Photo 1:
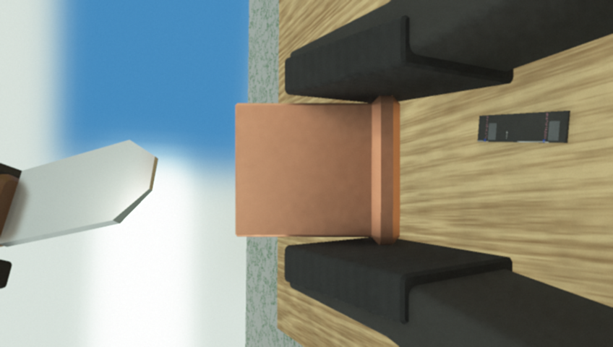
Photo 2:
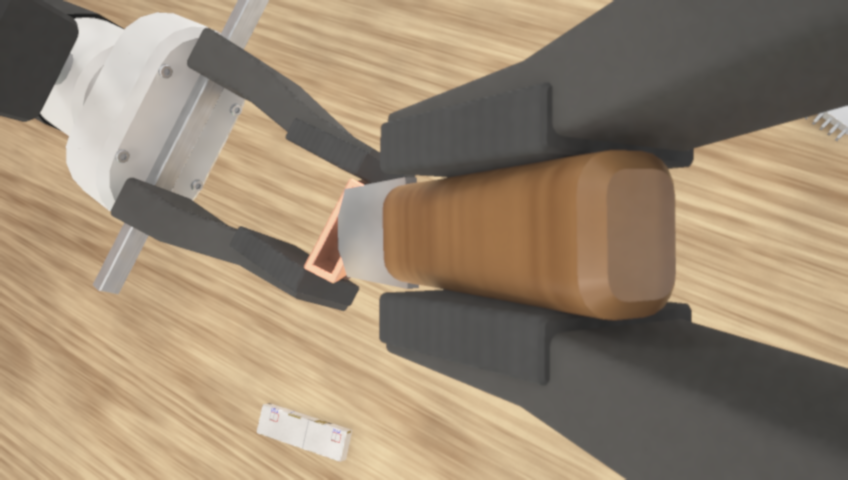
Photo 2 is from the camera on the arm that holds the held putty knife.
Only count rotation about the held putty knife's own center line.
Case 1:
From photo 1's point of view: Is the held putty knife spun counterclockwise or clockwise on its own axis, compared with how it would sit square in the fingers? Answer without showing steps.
Clockwise
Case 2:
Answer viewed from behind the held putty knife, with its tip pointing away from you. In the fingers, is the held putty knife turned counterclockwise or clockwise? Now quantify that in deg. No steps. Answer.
Counterclockwise, 2°
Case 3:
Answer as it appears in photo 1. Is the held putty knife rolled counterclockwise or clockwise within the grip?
Clockwise
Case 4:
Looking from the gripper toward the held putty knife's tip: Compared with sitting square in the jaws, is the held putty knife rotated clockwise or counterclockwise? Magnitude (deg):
Counterclockwise, 2°
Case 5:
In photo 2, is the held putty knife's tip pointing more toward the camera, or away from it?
Away
